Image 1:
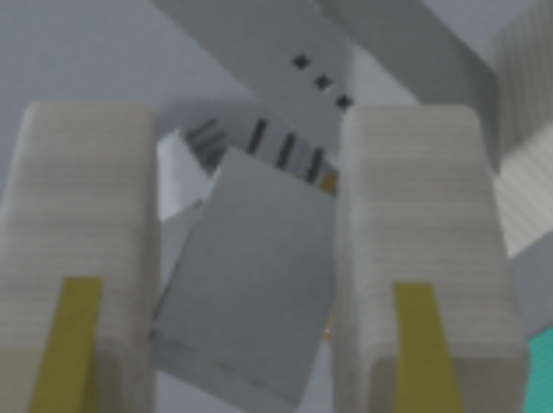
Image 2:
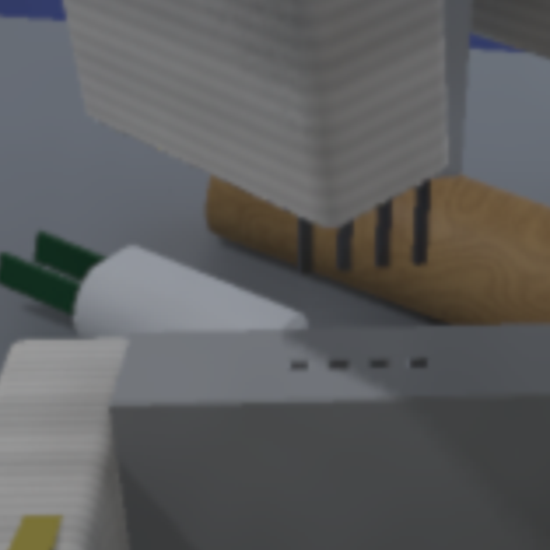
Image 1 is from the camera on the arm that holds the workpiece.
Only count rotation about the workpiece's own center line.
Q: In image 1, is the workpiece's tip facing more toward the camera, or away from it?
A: away

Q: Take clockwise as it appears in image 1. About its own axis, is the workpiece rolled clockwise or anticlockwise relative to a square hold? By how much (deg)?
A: 22 degrees clockwise
